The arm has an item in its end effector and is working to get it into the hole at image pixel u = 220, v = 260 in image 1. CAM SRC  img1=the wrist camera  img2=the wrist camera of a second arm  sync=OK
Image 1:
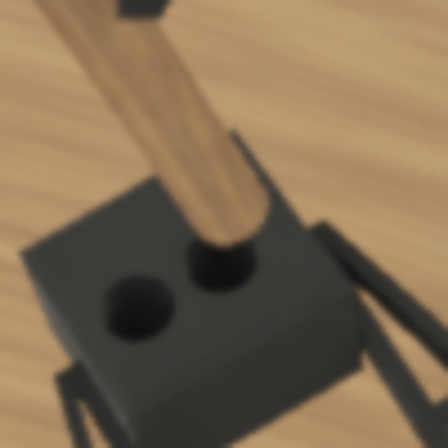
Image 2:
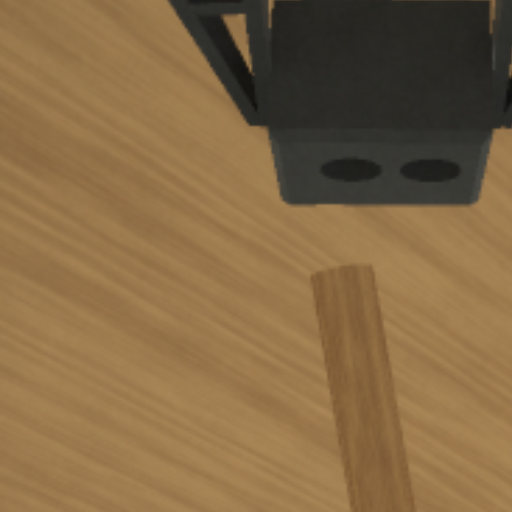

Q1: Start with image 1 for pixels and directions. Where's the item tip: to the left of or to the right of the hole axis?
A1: right

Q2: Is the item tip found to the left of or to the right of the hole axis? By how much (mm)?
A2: right, 2.5 mm
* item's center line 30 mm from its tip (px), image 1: (132, 64)
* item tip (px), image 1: (230, 209)
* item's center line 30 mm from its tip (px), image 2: (377, 479)
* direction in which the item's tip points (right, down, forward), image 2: [-0.17, -0.98, -0.03]

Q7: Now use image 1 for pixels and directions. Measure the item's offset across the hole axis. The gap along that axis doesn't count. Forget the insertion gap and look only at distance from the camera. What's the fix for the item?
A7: Move it away from the camera.
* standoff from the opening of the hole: 17.6 mm
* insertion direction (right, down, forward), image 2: [0.00, -0.99, 0.10]
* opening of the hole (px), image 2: (351, 170)
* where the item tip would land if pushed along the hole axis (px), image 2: (343, 158)
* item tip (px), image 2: (341, 271)

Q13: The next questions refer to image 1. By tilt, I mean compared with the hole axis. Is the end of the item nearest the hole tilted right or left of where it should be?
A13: right

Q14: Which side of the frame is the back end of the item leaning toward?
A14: Left
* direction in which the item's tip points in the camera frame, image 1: [0.40, 0.34, 0.85]
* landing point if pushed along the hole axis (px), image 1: (247, 283)

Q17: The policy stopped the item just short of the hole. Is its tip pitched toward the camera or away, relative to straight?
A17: Its tip is pitched toward the camera.

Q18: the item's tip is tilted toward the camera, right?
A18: yes
